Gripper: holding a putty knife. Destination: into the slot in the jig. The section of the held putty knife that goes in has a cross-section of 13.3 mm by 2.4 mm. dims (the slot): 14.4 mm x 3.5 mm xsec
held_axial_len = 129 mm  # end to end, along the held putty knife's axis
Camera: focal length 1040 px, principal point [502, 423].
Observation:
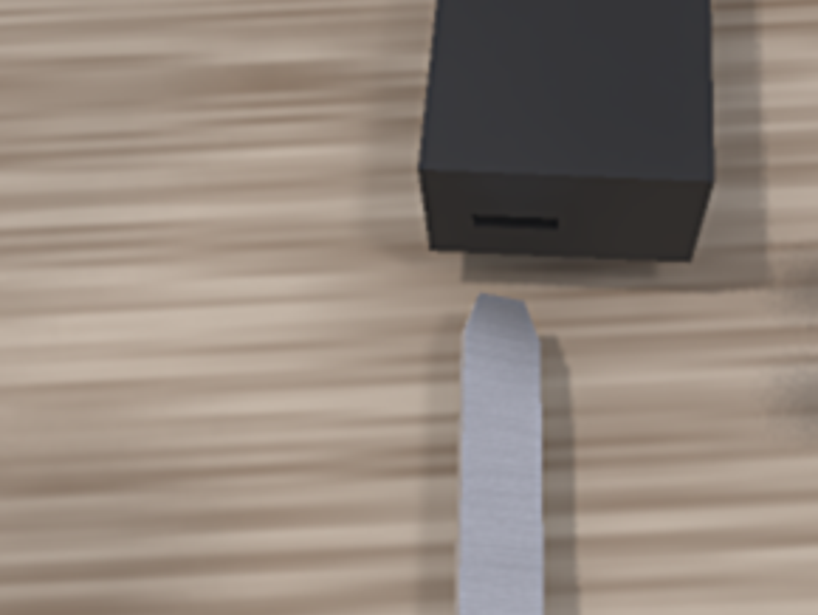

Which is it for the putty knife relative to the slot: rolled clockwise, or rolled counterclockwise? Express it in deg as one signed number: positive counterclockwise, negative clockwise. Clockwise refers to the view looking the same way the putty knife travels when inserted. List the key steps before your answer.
Across its tip, its midline runs from [478, 294] to [523, 302]
Matched to the slot, that would run from [477, 298] to [524, 298]
So it's rolled about 21° clockwise
Final answer: -21

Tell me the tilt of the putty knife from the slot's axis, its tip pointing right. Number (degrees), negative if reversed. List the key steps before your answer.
Tip at [501, 298]
50 mm back along its center line: [499, 583]
If it were straight, that would be at [481, 585]
The difference has a component of 18.3 px right
At about 6.57 px/mm, that's 18.3 / 6.57 = 2.8 mm
Its back end leans asin(2.8 / 50) = 3° that way, so its tip points left
Final answer: -3

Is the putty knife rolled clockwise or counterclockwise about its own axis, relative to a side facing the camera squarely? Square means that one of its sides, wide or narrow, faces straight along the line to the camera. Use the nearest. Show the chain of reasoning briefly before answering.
Across its tip, its midline runs from [478, 294] to [523, 302]
Square to the camera, that would run from [477, 298] to [524, 298]
So it's rolled about 20° clockwise
Final answer: clockwise

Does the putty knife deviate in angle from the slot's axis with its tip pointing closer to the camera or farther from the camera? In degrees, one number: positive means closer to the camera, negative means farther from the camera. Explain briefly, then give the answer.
If it were straight, the putty knife would be seen about 61° from end-on
It's seen about 59° from end-on
Its back end leans 61 - 59 = 2° closer to the camera, so its tip points farther from the camera
Final answer: -2

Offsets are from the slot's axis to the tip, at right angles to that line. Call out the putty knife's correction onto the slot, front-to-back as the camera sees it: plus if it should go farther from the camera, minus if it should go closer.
-7.4 mm

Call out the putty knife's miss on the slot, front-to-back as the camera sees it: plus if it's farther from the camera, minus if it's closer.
+7.4 mm

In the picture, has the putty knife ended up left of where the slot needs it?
Yes

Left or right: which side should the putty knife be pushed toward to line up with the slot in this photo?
right

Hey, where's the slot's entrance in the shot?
[515, 222]

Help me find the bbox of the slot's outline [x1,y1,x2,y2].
[472, 214, 558, 230]

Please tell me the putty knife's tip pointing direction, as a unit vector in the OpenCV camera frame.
[0.00, -0.91, 0.40]

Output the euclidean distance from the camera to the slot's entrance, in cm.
17.8 cm

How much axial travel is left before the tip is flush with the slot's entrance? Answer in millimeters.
10.5 mm

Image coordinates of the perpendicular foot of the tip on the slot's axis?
[512, 276]

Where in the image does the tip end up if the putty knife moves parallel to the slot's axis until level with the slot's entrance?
[504, 245]
